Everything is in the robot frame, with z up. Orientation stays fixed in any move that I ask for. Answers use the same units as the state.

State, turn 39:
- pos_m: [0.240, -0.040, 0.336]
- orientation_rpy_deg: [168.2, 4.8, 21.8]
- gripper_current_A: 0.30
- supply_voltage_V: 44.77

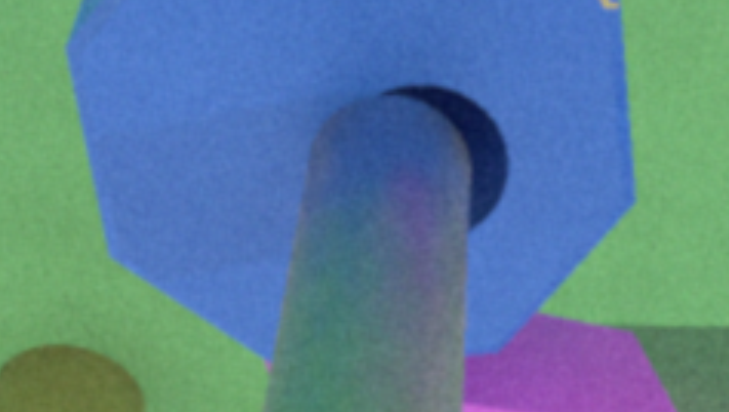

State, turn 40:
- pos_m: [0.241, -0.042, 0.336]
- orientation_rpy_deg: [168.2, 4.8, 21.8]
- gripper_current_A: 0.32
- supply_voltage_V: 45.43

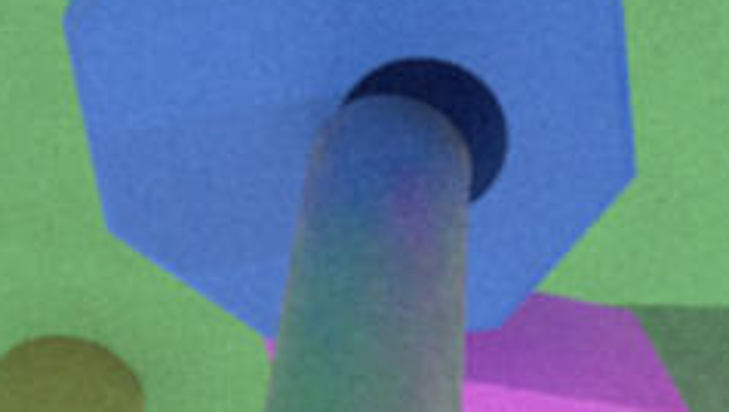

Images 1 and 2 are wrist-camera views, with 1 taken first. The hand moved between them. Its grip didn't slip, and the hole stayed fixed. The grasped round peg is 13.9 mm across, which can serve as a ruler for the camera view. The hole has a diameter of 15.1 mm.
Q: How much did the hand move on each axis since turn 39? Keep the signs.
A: [0.001, -0.002, 0.000]

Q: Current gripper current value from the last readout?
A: 0.32 A

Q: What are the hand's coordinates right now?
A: [0.241, -0.042, 0.336]
